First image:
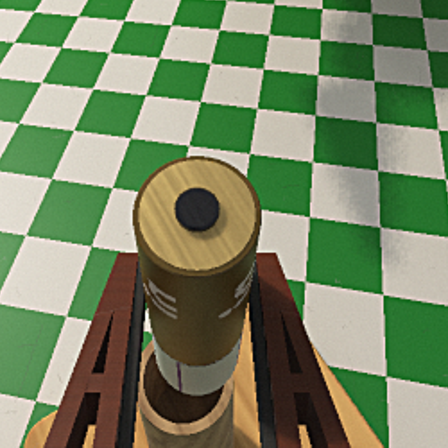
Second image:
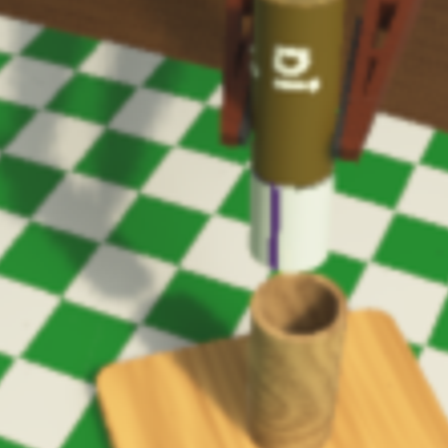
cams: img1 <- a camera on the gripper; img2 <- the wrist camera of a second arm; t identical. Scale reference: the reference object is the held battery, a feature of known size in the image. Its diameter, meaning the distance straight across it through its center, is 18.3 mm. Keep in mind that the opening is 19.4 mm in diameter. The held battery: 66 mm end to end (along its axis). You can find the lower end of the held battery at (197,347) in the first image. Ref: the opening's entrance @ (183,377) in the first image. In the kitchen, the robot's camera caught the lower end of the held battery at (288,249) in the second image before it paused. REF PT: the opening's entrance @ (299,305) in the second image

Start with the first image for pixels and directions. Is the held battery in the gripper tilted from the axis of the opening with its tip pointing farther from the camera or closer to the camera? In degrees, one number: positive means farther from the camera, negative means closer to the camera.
8
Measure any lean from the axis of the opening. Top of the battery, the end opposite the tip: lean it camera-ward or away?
Away
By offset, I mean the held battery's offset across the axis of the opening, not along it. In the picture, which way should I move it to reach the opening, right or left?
left
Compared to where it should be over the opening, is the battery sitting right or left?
right
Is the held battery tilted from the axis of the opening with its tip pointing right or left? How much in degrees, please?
left, 1°
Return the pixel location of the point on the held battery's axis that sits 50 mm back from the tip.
(197,254)
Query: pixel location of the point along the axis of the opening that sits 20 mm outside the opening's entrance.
(179,339)
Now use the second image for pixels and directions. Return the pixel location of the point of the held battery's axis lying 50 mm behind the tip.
(297,54)
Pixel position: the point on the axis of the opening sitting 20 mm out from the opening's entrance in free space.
(305,245)
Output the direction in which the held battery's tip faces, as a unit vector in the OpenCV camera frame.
[0.00, 0.77, 0.64]
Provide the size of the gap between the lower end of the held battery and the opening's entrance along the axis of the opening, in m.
0.0172 m
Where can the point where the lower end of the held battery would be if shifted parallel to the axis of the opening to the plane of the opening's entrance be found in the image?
(284,301)
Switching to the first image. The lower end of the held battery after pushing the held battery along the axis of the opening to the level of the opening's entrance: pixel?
(199,379)
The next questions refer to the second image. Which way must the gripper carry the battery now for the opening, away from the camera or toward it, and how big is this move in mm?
Toward the camera, 1.1 mm.
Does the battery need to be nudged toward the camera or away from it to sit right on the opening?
Toward it
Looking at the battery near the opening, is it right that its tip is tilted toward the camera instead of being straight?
Yes
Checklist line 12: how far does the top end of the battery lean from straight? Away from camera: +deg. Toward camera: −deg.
8°
